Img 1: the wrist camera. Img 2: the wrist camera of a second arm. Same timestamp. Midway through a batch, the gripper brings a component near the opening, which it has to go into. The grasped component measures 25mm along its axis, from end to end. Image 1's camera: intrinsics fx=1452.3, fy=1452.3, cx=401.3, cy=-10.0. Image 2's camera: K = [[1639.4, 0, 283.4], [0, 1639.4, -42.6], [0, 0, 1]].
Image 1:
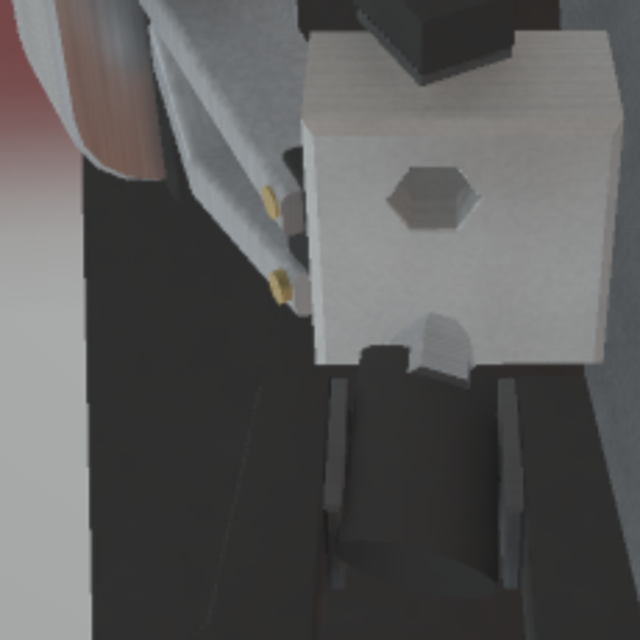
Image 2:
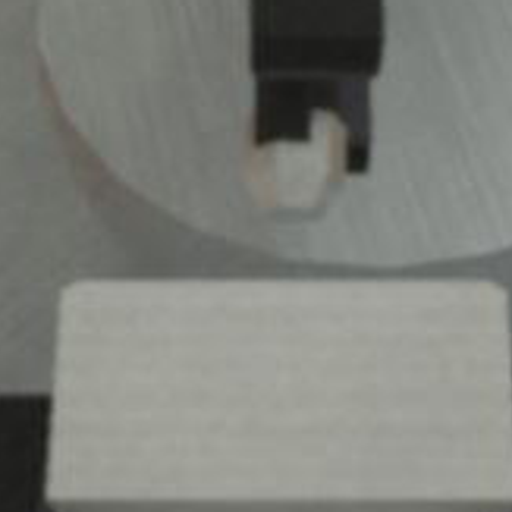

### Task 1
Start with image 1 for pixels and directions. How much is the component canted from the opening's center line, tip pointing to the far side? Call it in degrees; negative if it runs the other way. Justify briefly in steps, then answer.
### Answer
If it were straight, the component would be seen about 46° from end-on
It's seen about 48° from end-on
Its back end leans 48 - 46 = 2° to the far side, so its tip points to the near side
=> -2

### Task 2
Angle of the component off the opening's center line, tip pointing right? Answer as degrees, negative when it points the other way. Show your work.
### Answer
Tip at [435, 330]
20 mm back along its center line: [420, 511]
If it were straight, that would be at [437, 506]
The difference has a component of 17.3 px left
At about 11.95 px/mm, that's 17.3 / 11.95 = 1.4 mm
Its back end leans asin(1.4 / 20) = 4° that way, so its tip points right
=> 4

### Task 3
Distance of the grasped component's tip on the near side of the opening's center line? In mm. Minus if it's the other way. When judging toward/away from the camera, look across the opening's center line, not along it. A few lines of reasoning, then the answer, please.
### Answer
Image 1: tip at [435, 330], opening at [434, 200]
Image 2: tip at [292, 215], opening at [192, 325]
Let g be the gap along the axis, d the offset away from image 1's camera, and s the offset to the right in image 1
s ≈ -0.1 mm
In image 1 it looks 12.3 mm out along the axis: 0.65 g + 0.76 d = 12.3
In image 2 it looks 9.2 mm out along the axis: 0.96 g + 0.01 d - 0.28 s = 9.2
Solving: g = 9.5 mm, d = 8.1 mm
=> -8.1

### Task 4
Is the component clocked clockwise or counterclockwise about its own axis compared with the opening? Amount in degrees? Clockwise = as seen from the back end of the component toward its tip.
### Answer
20° clockwise
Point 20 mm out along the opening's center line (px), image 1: [436, 352]
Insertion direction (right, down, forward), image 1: [0.01, -0.53, 0.85]
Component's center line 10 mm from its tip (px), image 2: [297, 102]
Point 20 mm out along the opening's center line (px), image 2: [199, 99]
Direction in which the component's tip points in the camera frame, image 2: [-0.04, 0.90, -0.42]
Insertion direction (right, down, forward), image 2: [0.00, 0.87, -0.49]
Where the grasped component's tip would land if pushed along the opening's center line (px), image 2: [293, 325]
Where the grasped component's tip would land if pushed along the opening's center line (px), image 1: [434, 262]

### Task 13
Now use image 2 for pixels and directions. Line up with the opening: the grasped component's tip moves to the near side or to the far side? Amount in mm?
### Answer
0.2 mm to the far side
